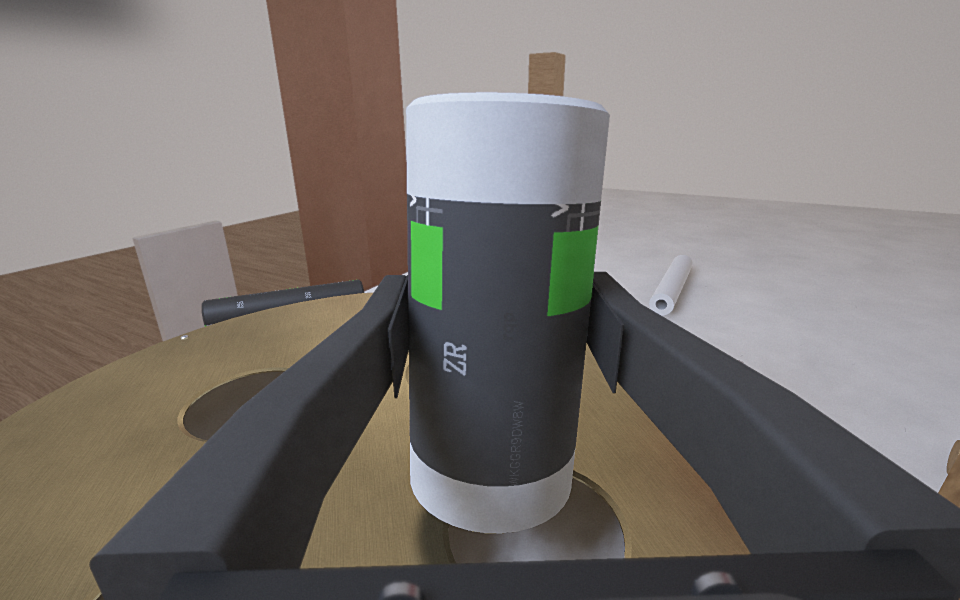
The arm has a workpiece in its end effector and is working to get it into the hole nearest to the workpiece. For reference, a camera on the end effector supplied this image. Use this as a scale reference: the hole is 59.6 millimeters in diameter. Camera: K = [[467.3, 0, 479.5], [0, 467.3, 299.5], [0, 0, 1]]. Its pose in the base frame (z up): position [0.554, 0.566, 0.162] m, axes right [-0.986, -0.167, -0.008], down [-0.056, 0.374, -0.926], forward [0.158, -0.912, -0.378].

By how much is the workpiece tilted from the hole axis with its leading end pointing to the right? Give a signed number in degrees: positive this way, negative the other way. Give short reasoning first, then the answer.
Leading end at (490, 477)
50 mm back along its center line: (496, 346)
If it were straight, that would be at (490, 353)
The difference has a component of 5.0 px to the right
At about 3.12 px/mm, that's 5.0 / 3.12 = 1.6 mm
Its rear end leans asin(1.6 / 50) = 2° that way, so its leading end points to the left
Answer: -2

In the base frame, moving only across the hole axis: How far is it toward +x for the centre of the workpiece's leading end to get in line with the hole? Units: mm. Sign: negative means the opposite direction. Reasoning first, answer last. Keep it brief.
Move to the right ≈ 16.0 mm, along [-1.00, -0.09, 0.00]
Move away from the viewer ≈ -9.4 mm, along [0.09, -1.00, 0.00]
x: 16.0 × -1.0 + -9.4 × 0.09 = -16.8 mm
Answer: -16.8

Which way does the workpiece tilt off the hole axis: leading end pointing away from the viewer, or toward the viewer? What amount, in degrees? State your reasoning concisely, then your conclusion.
If it were straight, the workpiece would be seen about 47° from end-on
It's seen about 53° from end-on
Its rear end leans 53 - 47 = 6° away from the viewer, so its leading end points toward the viewer
Answer: toward, 6°

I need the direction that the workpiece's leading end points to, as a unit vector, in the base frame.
[0.02, 0.11, -0.99]

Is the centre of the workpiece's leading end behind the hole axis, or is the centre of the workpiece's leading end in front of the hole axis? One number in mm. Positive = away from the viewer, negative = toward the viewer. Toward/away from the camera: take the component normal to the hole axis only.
9.4

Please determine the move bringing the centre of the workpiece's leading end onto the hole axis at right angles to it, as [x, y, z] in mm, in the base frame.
[-16.7, 8.0, 0.0]

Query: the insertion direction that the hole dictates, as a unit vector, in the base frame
[0.00, 0.00, -1.00]

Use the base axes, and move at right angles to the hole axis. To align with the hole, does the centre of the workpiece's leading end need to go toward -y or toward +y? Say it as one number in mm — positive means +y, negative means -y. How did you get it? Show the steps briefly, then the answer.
Move to the right ≈ 16.0 mm, along [-1.00, -0.09, 0.00]
Move away from the viewer ≈ -9.4 mm, along [0.09, -1.00, 0.00]
y: 16.0 × -0.09 + -9.4 × -1.0 = 8.0 mm
Answer: 8.0

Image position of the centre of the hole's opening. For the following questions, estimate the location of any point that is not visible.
(535, 525)

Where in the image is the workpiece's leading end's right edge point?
(564, 483)

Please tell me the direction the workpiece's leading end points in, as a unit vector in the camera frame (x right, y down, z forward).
[-0.03, 0.96, 0.28]

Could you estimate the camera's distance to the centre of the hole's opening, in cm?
17.9 cm

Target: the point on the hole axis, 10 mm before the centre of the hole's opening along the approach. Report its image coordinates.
(536, 502)

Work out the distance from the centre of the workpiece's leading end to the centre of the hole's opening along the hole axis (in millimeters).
11.0 mm

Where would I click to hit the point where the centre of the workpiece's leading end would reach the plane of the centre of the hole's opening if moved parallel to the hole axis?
(490, 501)
